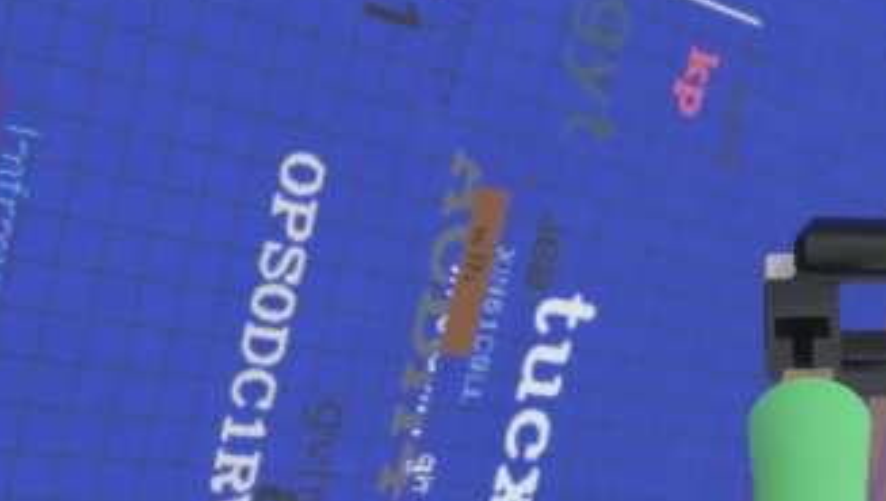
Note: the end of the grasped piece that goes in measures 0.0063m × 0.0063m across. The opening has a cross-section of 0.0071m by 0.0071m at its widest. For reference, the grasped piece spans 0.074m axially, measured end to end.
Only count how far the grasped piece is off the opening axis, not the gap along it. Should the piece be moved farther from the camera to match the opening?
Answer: No

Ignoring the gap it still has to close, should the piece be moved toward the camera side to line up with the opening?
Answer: Yes

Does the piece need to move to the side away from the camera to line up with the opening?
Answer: No
